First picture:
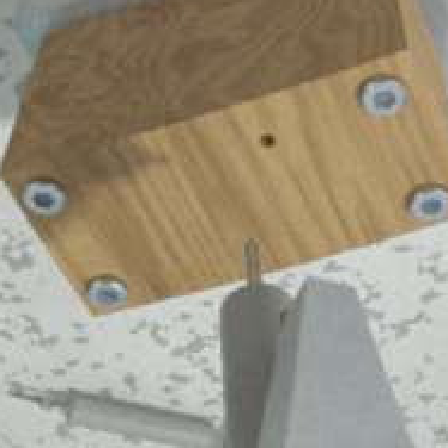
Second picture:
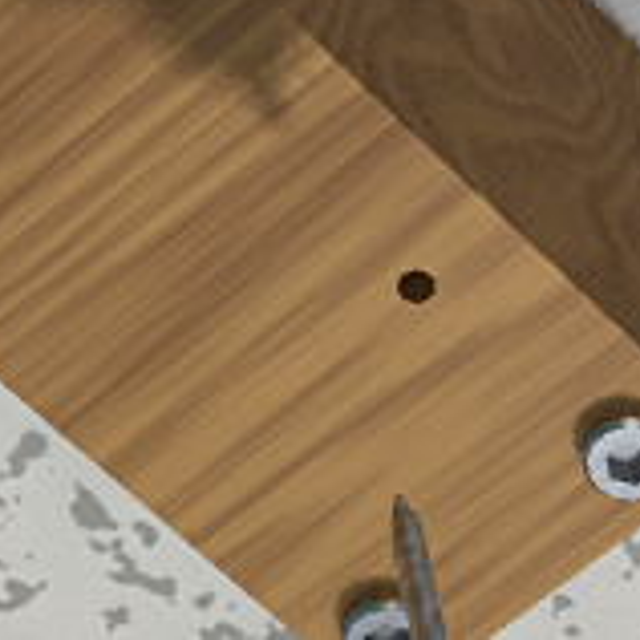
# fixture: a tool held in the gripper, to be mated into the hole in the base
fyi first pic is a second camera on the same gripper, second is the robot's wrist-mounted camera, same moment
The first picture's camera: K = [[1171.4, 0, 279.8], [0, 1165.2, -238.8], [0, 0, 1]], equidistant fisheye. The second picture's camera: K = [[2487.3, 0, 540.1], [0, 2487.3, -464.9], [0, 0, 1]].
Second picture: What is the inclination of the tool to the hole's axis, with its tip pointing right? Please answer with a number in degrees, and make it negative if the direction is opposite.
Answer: -12
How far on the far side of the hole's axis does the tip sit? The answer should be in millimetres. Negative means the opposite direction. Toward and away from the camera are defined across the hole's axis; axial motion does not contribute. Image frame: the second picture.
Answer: -2
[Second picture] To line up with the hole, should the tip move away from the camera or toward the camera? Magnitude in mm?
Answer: 2 mm away
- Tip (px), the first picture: (250, 237)
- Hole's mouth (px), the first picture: (267, 141)
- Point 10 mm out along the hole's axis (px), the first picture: (266, 184)
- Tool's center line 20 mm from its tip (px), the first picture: (259, 325)
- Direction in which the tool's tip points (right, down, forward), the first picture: [-0.07, -0.14, 0.99]
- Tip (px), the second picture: (397, 495)
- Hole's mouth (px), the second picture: (416, 286)
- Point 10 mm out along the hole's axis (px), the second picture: (408, 386)
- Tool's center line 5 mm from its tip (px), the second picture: (411, 557)
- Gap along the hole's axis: 22 mm
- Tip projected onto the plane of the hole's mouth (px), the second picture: (416, 259)
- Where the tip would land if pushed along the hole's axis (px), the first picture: (253, 136)
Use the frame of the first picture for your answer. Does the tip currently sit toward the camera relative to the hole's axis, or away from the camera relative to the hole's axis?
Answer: Toward
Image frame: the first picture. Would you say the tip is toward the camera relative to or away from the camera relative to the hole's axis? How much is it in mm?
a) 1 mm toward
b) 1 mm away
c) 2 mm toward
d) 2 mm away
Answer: a
